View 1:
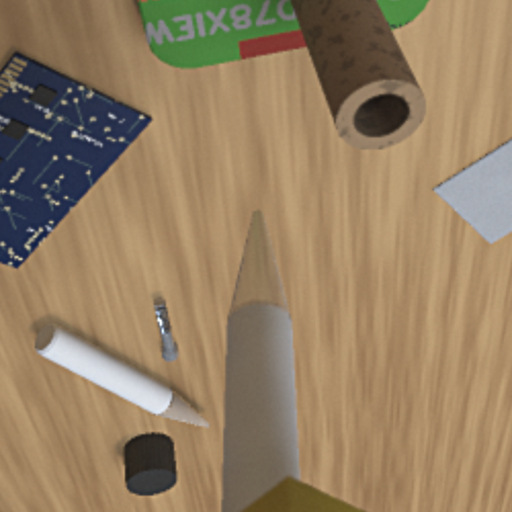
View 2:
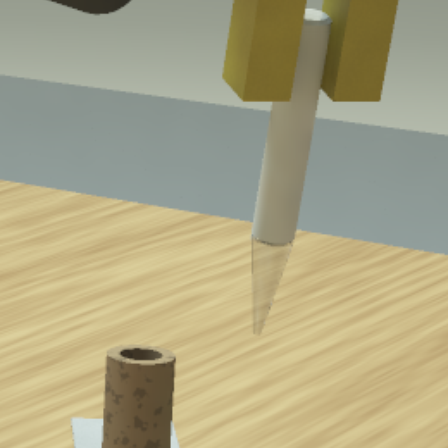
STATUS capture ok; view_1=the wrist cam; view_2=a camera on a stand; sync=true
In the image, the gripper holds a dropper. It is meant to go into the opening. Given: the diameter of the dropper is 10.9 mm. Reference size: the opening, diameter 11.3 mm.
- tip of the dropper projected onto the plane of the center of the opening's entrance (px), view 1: [251, 184]
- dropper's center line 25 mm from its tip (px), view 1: [259, 312]
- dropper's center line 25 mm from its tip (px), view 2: [271, 246]
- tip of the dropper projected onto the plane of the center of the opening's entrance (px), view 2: [254, 363]

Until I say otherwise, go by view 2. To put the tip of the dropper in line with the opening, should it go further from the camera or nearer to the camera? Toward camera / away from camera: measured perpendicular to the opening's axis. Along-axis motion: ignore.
further

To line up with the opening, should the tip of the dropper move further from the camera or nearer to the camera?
further

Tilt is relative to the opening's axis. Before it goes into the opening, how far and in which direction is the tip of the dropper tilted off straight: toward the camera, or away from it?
11° away from the camera
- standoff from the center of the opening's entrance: 8.1 mm
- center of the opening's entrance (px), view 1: [381, 115]
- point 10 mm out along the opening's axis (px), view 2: [143, 317]
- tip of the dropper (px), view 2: [256, 333]
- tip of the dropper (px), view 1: [258, 214]
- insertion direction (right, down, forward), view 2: [-0.02, 0.97, 0.25]
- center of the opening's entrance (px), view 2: [141, 354]

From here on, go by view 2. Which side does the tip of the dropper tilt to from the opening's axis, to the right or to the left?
left
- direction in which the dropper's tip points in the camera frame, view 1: [0.00, -0.54, 0.84]
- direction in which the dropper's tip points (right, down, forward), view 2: [-0.07, 0.90, 0.44]
